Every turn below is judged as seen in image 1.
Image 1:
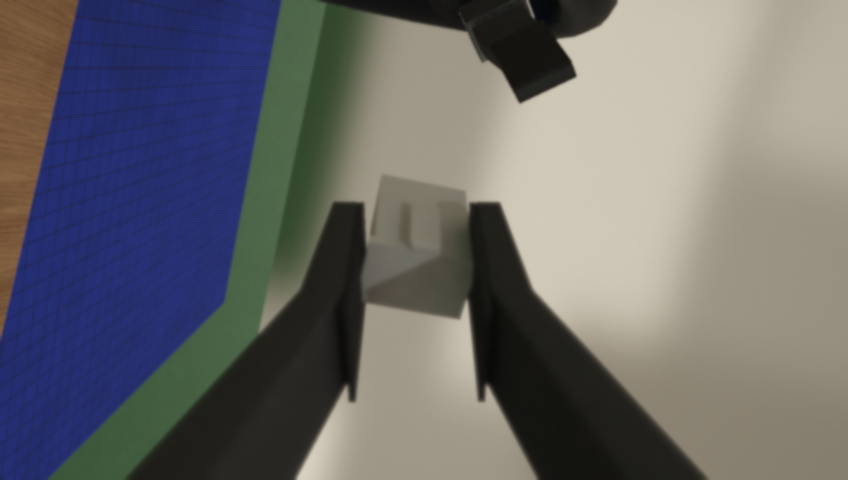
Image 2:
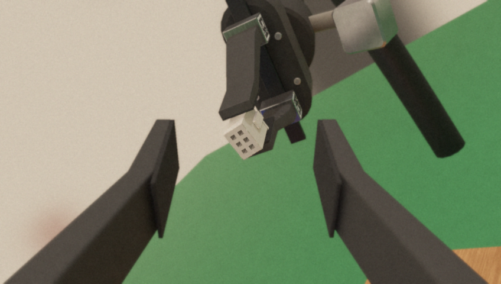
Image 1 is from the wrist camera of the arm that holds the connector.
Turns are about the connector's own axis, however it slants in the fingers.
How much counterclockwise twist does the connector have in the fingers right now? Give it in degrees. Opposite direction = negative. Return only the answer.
-12

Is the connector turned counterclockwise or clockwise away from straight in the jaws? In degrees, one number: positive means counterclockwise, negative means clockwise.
-12

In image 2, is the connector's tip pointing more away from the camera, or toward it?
toward
